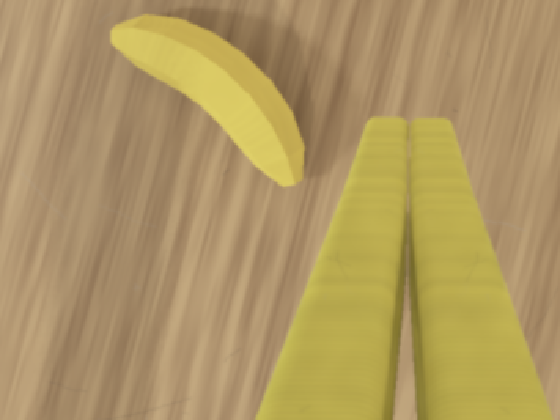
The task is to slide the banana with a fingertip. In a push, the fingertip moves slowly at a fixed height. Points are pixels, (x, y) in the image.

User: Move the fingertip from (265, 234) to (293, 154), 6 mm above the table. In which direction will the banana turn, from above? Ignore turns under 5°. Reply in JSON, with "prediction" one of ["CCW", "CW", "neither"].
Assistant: {"prediction": "CCW"}
